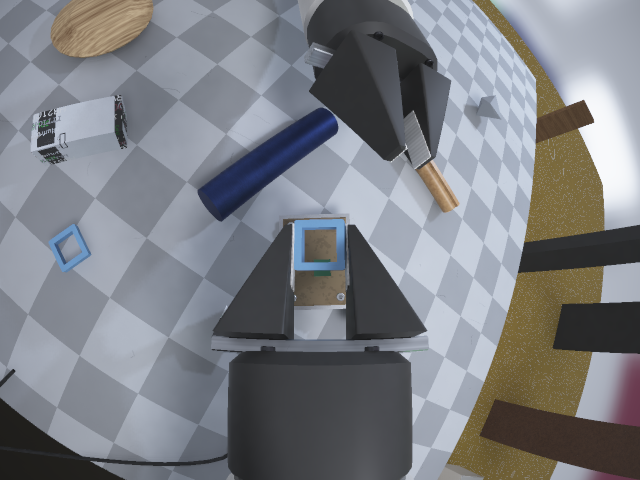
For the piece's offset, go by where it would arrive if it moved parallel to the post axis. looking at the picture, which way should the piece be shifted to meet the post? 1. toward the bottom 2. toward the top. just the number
1

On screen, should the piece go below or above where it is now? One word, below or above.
below

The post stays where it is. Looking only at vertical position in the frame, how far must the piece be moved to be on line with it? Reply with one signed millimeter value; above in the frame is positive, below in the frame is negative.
-9.4 mm

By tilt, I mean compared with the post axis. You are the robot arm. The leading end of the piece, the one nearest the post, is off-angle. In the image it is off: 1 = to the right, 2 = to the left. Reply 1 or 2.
1

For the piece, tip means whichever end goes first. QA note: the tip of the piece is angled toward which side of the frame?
Right

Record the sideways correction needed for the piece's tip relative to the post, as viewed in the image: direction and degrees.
Left, 7°
